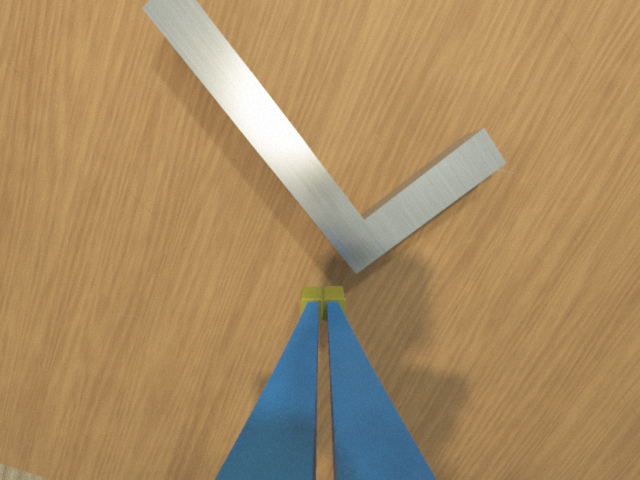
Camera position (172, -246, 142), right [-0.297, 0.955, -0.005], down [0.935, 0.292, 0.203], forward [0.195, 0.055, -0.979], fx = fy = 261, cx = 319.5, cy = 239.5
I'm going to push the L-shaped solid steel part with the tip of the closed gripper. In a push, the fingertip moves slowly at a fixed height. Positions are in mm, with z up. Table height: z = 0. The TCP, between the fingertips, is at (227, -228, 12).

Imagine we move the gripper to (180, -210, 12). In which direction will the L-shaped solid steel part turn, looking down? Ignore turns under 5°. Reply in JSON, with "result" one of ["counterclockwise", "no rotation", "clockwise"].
{"result": "counterclockwise"}
